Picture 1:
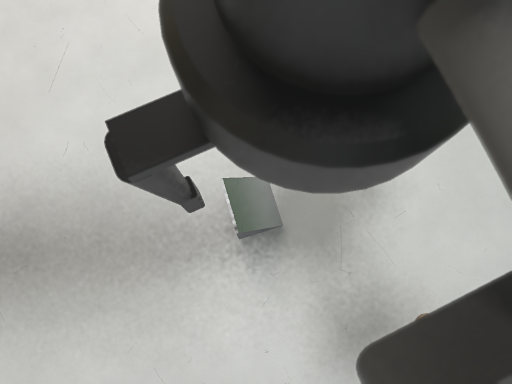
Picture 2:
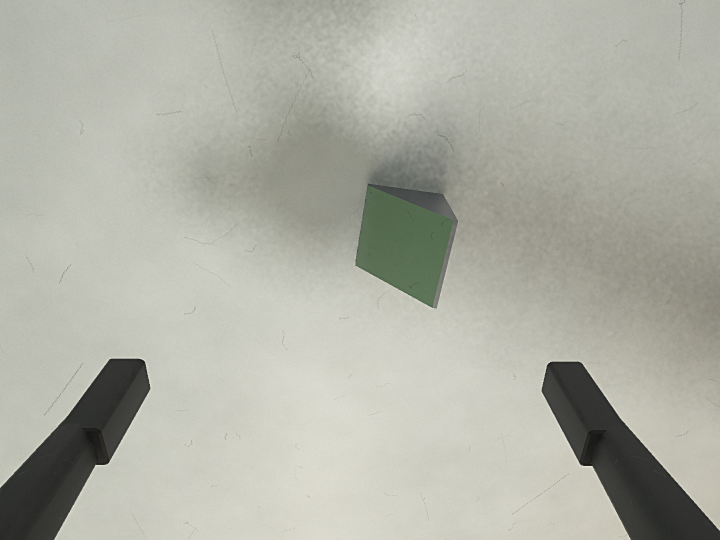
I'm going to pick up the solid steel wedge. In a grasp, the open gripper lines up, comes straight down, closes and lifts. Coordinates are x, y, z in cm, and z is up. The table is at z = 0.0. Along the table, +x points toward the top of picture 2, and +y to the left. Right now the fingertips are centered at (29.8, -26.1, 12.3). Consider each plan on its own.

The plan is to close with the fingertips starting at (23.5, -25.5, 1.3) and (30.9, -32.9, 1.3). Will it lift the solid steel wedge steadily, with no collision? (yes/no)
no

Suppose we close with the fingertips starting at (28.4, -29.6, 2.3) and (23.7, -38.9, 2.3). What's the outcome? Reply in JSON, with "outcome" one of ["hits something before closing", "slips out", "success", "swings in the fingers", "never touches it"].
{"outcome": "hits something before closing"}
